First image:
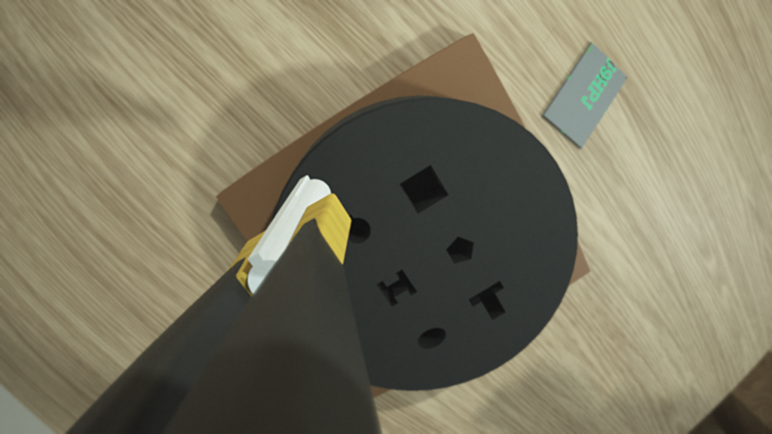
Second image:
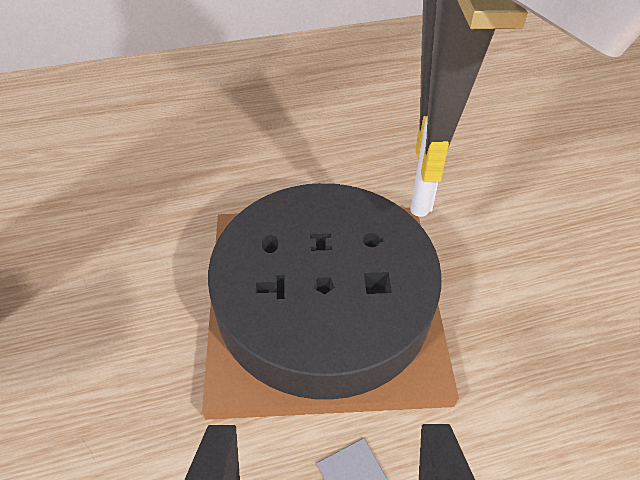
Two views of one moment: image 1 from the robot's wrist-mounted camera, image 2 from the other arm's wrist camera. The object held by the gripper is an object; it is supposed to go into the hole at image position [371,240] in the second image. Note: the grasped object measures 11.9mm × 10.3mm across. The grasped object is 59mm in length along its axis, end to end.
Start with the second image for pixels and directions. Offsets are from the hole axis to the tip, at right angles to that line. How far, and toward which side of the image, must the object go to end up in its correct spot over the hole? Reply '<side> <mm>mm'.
left 24mm
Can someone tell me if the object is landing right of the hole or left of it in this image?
It's landing right of it.
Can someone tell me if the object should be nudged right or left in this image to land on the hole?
It should be nudged left.
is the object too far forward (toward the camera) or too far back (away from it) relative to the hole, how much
too far back, 7 mm
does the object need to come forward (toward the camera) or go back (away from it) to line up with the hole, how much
forward, 7 mm
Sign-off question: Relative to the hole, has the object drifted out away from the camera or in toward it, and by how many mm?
Out away from the camera, 7 mm
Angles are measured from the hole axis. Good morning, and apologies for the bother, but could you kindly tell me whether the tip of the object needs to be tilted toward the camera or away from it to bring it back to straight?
Away
